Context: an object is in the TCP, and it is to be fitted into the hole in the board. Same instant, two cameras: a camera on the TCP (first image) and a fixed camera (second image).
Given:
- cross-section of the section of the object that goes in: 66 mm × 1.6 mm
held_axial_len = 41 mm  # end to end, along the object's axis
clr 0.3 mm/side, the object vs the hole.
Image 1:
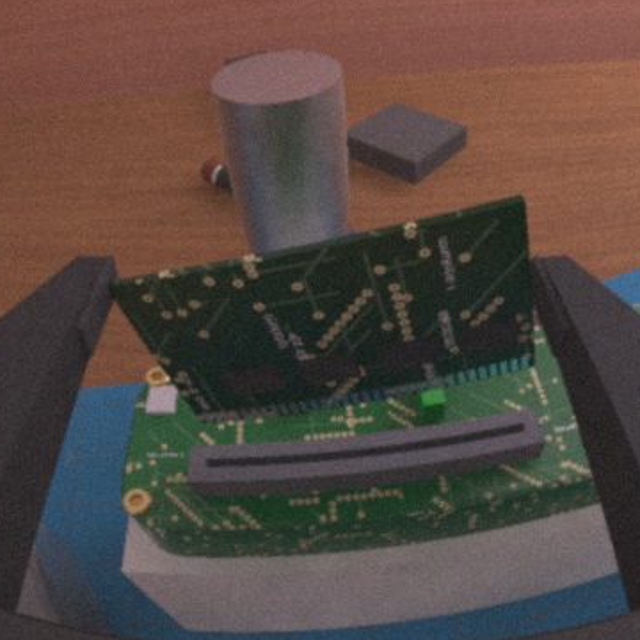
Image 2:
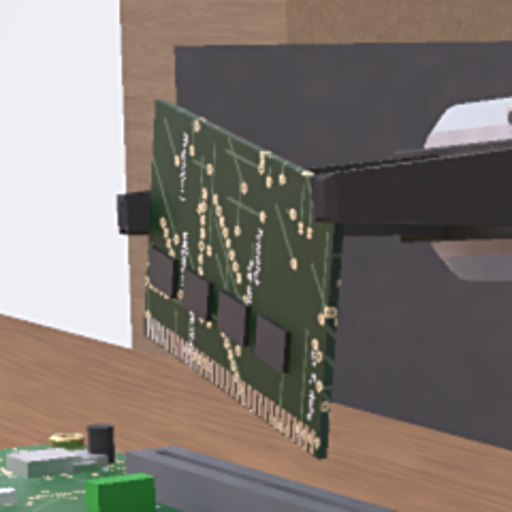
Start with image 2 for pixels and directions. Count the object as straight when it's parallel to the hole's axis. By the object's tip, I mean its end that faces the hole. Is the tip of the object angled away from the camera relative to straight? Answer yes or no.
yes
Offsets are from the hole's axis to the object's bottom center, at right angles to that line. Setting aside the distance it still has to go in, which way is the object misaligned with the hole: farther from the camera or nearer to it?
Nearer
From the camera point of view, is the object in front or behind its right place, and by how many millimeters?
In front, 1.5 mm
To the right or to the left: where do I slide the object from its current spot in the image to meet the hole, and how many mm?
To the right, 3.2 mm
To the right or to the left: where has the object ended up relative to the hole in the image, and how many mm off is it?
To the left, 3.2 mm
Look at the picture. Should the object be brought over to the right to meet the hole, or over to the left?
right
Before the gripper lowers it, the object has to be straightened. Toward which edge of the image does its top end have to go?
Left
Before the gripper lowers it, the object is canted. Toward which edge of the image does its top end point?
Right
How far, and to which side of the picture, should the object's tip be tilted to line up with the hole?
4.9° to the right
